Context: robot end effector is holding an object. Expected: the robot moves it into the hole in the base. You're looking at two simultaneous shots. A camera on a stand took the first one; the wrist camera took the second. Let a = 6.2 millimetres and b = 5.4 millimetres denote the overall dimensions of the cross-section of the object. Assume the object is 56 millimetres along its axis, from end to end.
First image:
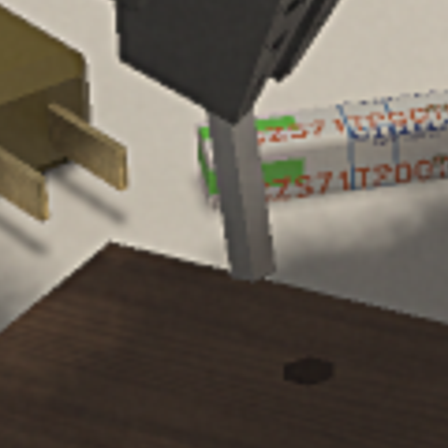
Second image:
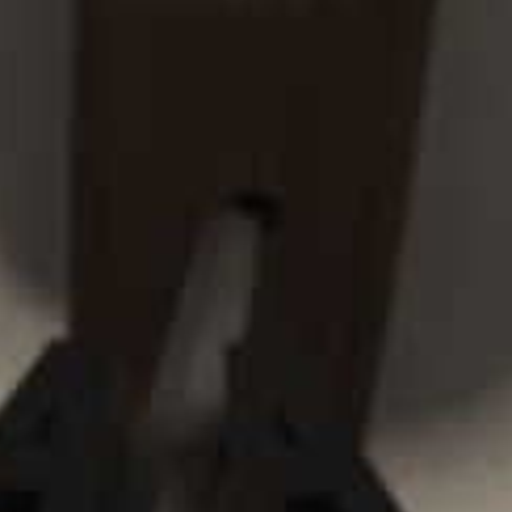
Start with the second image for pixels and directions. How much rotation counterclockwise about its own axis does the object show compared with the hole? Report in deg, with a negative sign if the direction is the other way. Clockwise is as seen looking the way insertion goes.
+4
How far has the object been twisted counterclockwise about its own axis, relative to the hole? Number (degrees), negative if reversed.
+4
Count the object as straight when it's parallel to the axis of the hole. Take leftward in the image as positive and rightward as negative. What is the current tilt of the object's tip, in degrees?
-6°
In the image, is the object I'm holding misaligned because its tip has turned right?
Yes
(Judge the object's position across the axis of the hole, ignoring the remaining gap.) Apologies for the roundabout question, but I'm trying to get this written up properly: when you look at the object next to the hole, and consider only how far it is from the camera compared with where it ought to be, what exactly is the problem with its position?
It's too close to the camera
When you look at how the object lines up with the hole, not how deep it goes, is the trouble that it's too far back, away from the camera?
No
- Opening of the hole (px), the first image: (308, 371)
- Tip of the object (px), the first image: (252, 269)
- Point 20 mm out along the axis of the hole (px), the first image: (300, 225)
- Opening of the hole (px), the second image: (254, 215)
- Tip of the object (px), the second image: (231, 234)
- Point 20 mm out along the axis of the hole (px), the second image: (259, 309)
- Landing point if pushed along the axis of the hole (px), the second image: (231, 173)
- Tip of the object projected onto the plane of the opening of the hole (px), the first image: (259, 374)
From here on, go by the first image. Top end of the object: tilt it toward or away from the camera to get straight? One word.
away
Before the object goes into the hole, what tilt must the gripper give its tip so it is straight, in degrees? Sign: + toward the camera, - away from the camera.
+5°
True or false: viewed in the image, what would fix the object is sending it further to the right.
True
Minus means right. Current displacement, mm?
5.8 mm
